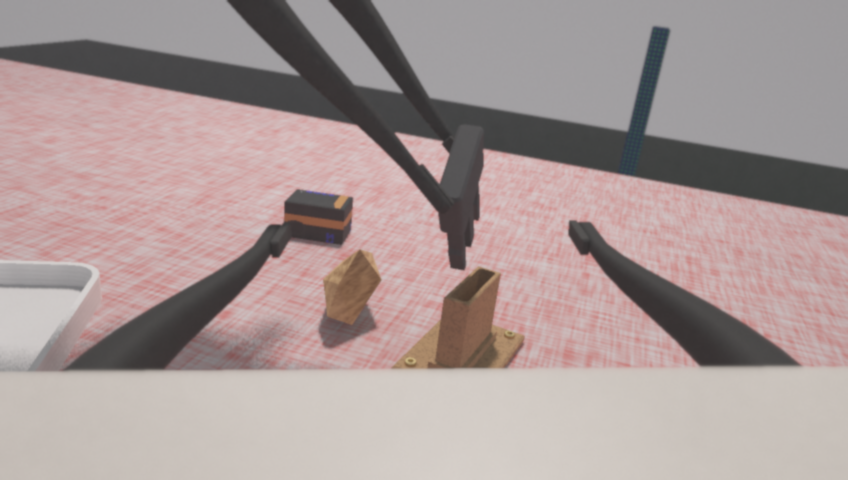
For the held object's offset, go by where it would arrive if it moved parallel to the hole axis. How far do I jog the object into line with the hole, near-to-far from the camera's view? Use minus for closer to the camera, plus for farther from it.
-5 mm

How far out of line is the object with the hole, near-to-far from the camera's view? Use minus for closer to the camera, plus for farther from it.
+5 mm

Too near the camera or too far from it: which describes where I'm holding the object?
Too far from it.

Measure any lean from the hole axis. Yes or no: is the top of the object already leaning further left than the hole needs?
yes

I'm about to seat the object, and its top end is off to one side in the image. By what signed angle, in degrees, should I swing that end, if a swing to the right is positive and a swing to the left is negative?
6°

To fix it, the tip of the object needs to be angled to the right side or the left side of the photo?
It needs to be angled to the left side.

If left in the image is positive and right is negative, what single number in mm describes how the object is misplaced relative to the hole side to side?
+6 mm

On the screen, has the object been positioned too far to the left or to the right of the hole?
It has been positioned too far to the left.

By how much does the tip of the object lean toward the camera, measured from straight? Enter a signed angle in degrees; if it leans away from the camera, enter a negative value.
-33°

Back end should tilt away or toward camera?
away

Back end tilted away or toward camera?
toward

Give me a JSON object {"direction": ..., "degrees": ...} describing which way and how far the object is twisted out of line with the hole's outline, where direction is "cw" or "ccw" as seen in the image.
{"direction": "ccw", "degrees": 11}
